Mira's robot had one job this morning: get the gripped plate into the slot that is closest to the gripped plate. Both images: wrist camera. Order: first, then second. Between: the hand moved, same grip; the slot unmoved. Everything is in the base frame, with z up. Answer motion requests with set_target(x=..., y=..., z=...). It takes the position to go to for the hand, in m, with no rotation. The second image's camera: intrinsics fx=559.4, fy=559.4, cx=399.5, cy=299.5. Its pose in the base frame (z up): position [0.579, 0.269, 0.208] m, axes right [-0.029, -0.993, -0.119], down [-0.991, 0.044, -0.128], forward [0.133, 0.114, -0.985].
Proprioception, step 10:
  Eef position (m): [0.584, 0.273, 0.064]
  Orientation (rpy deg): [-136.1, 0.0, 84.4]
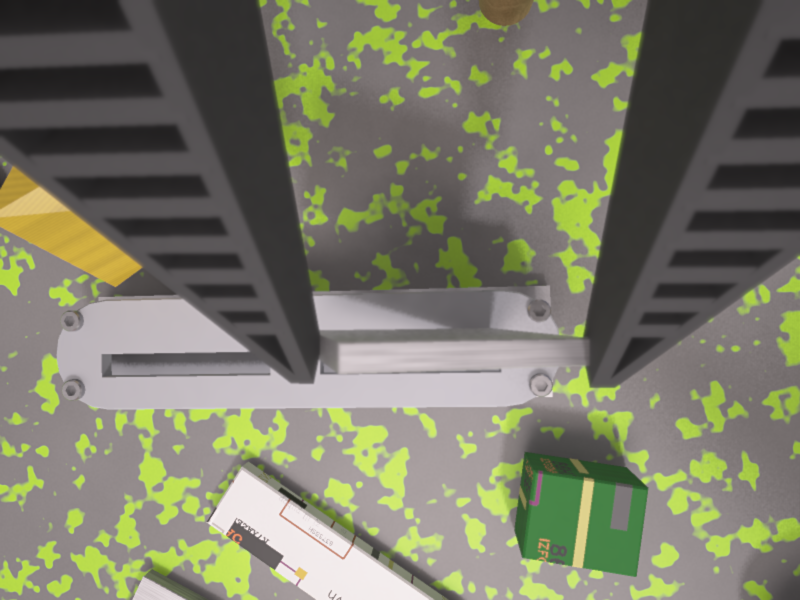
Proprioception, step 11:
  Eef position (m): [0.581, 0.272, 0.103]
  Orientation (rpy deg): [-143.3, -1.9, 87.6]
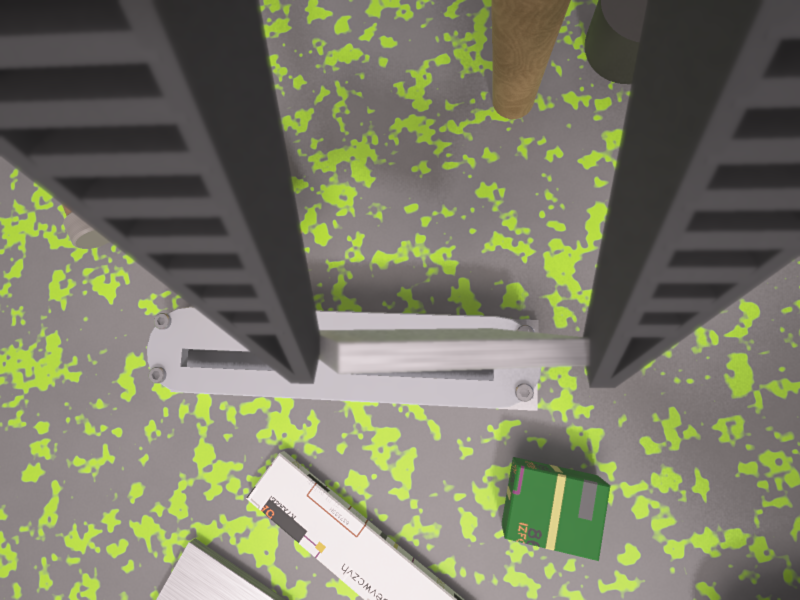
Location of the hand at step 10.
[0.584, 0.273, 0.064]
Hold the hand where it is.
set_target(x=0.581, y=0.272, z=0.103)
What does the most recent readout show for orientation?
[-143.3, -1.9, 87.6]
